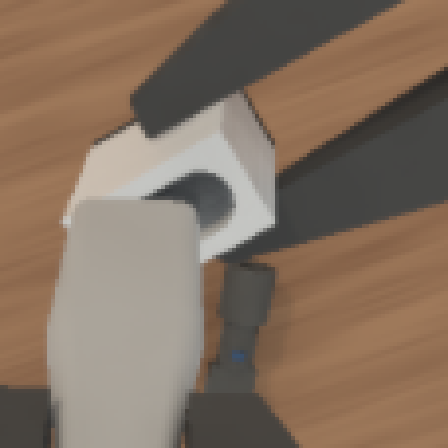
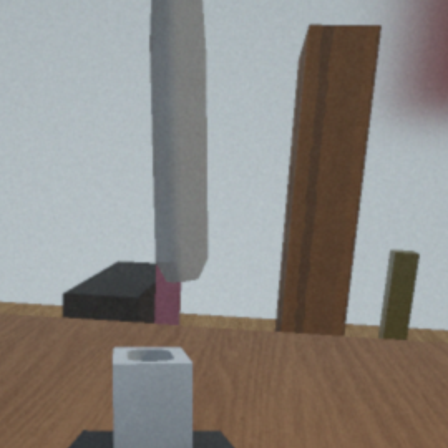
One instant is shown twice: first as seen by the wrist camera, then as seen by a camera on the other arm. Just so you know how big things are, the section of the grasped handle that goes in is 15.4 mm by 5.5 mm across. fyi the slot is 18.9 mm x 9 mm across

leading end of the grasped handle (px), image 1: [136, 212]
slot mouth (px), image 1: [168, 221]
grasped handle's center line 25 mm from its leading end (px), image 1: [130, 281]
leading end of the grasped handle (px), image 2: [183, 280]
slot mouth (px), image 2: [149, 354]
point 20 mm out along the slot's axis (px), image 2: [148, 252]
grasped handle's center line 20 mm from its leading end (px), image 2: [181, 173]
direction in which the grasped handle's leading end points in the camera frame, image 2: [0.02, 0.97, 0.22]
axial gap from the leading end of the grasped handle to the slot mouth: 0.0145 m
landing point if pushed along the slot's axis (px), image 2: [183, 354]
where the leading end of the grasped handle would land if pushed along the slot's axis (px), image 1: [145, 178]

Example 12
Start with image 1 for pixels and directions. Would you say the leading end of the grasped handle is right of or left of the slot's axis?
left

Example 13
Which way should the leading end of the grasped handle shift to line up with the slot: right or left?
right

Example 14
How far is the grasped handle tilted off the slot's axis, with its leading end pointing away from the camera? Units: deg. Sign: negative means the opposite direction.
1

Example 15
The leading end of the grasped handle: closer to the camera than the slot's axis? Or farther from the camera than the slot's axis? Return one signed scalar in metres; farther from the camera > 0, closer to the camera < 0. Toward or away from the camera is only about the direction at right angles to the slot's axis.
-0.0051

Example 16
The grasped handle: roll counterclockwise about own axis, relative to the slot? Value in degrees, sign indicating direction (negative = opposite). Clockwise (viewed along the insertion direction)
-34

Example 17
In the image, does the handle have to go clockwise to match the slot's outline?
No.

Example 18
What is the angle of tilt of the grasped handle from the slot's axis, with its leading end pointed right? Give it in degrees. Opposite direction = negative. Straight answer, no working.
-3

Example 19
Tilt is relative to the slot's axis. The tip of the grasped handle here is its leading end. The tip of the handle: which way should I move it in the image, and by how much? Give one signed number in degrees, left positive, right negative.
-3°
